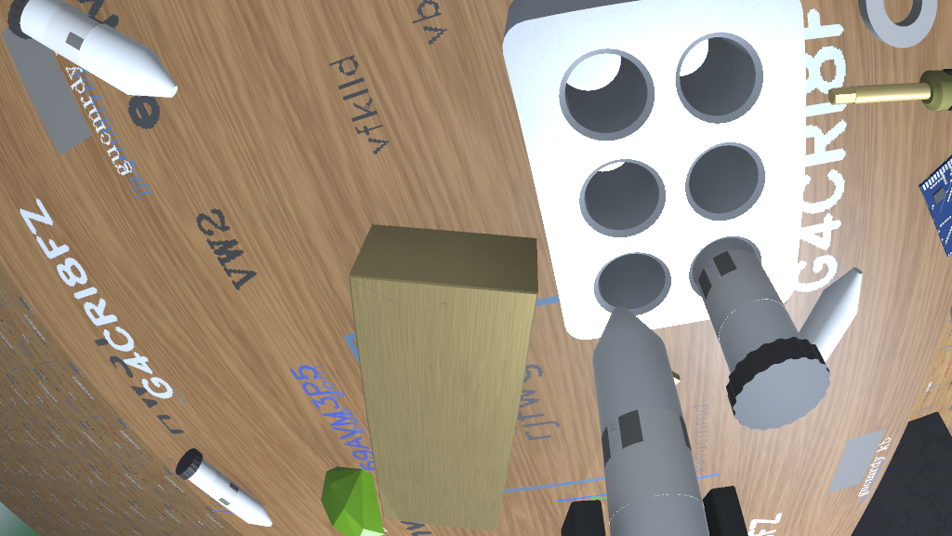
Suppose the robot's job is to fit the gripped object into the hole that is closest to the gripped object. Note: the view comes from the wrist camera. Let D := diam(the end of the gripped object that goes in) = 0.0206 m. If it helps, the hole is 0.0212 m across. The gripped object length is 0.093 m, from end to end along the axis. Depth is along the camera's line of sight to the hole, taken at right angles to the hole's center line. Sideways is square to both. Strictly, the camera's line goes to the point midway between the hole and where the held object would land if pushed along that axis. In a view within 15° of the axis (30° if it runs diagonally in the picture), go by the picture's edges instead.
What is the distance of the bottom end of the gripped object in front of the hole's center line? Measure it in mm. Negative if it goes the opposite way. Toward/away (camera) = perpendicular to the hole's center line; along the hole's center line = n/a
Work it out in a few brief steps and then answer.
Tip at [620, 312], hole at [632, 285]
Gap along the axis ≈ 5.7 mm
Pushed straight in, it lands at [617, 301]
Its miss has a component of 11.4 px away from the viewer
Scale that way ≈ 2.53 px/mm
Offset = 11.4 / 2.53 = 4.5 mm
Answer: -4.5

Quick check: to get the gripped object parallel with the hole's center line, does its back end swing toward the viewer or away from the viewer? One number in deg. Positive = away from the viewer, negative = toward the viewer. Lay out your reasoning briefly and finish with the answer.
If it were straight, the gripped object would be seen about 41° from end-on
It's seen about 41° from end-on
Its back end leans 41 - 41 = 0°
Answer: 0
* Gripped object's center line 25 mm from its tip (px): [632, 373]
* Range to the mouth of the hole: 16.4 cm
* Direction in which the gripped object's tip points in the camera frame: [0.08, -0.58, 0.81]
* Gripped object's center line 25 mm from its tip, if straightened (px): [632, 373]
